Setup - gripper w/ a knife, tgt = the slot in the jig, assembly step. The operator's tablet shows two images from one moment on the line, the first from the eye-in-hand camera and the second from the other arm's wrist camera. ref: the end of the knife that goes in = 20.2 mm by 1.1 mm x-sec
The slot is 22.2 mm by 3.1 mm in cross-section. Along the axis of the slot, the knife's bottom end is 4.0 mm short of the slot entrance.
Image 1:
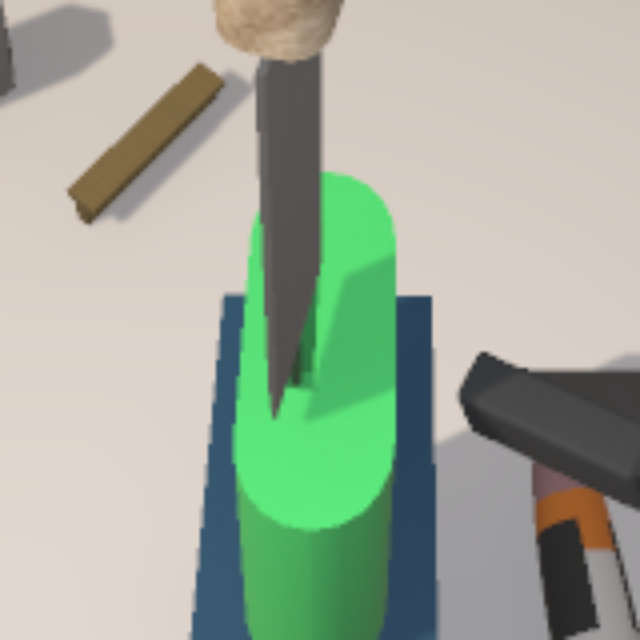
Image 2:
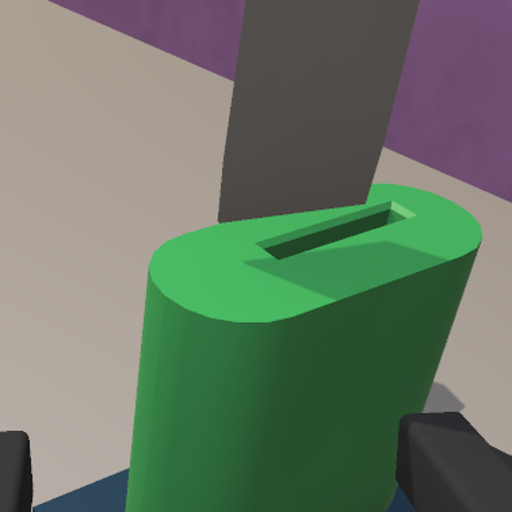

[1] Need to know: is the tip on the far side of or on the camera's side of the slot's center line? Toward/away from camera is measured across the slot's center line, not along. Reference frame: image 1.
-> Camera's side
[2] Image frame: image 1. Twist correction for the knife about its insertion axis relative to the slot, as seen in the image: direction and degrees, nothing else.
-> counterclockwise 14°
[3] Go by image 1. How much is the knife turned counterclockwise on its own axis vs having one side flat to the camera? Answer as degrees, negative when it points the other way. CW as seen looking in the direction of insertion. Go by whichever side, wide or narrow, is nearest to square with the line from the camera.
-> -18
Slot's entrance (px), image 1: (305, 299)
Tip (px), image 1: (297, 342)
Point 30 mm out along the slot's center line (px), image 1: (303, 171)
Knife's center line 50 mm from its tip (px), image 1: (292, 111)
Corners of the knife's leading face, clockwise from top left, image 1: (316, 271), (320, 272), (276, 419), (272, 418)
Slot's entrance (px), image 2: (338, 228)
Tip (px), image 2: (292, 212)
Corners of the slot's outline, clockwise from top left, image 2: (262, 244), (392, 203), (409, 214), (279, 255)
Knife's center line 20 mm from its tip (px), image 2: (325, 49)
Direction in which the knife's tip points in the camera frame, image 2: [-0.02, 0.79, 0.62]
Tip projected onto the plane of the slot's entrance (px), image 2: (287, 241)
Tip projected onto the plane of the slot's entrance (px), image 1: (297, 358)
